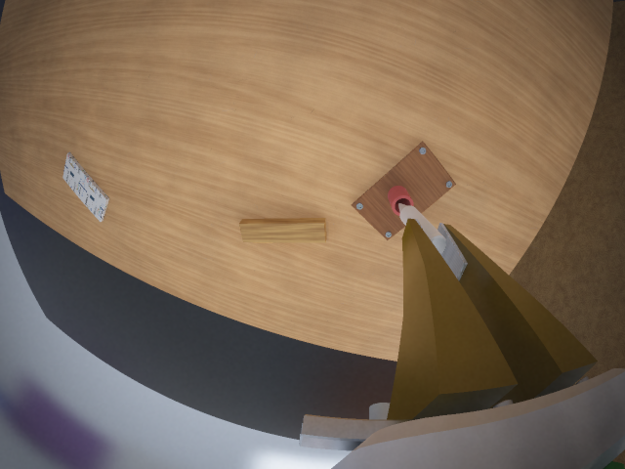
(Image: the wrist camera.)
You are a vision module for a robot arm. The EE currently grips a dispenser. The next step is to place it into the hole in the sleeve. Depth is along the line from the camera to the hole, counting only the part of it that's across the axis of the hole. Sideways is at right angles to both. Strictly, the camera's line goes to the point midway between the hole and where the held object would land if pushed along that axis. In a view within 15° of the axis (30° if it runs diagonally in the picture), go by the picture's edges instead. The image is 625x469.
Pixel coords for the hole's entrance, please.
(402, 206)
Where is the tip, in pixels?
(399, 204)
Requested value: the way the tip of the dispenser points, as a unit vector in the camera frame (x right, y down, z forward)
[-0.04, -0.42, 0.90]
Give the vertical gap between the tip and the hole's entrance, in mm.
0
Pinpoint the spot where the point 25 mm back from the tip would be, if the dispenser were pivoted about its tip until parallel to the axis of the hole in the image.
(406, 219)
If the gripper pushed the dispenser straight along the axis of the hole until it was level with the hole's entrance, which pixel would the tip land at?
(399, 204)
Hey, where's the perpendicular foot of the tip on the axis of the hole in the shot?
(402, 206)
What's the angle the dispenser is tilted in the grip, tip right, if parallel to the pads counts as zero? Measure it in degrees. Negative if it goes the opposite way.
-8
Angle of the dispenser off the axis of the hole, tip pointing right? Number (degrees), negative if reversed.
-9
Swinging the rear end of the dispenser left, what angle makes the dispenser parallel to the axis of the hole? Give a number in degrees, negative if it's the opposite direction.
+9
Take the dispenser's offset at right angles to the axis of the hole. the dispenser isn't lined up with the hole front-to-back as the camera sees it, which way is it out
forward, toward the camera
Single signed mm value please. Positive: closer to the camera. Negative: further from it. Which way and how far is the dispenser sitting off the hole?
3
